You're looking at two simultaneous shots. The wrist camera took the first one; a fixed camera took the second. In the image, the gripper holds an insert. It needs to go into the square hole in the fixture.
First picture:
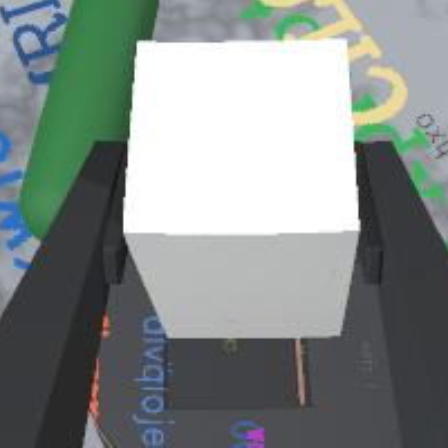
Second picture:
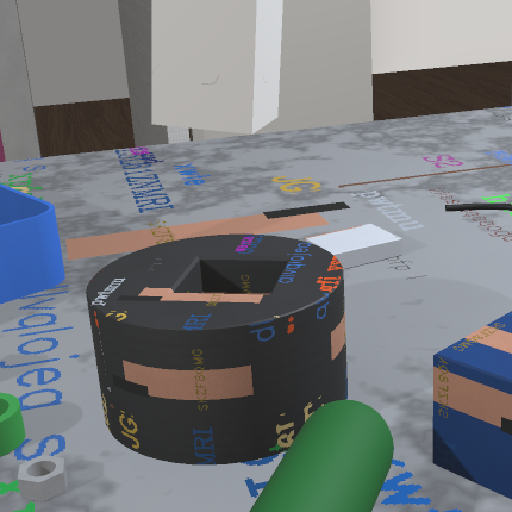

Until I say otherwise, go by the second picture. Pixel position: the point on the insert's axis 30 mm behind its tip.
(219, 18)

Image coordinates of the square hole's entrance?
(232, 273)

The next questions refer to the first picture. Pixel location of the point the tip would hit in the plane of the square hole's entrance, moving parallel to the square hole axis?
(238, 337)

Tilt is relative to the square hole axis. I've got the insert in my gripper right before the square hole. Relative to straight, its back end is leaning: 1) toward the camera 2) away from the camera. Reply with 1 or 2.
1

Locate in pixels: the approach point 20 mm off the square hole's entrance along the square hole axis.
(243, 318)

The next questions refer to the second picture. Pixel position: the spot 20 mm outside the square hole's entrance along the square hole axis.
(227, 215)

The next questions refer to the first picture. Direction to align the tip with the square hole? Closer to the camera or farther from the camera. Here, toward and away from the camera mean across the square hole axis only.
Closer

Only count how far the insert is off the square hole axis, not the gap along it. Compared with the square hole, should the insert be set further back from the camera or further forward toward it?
Further forward

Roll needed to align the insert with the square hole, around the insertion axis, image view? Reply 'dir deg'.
ccw 2

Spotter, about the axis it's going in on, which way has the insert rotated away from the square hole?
Clockwise

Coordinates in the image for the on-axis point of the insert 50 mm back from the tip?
(243, 158)

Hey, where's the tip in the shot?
(253, 263)

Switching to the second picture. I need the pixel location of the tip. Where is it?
(217, 120)

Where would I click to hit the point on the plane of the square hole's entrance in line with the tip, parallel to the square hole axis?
(230, 275)

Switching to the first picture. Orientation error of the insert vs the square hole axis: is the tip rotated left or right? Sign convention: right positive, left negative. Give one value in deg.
+5

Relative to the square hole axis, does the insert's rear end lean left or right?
Left

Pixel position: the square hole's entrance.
(237, 343)

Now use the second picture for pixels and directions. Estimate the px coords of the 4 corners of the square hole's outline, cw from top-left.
(199, 256), (288, 257), (268, 293), (171, 291)
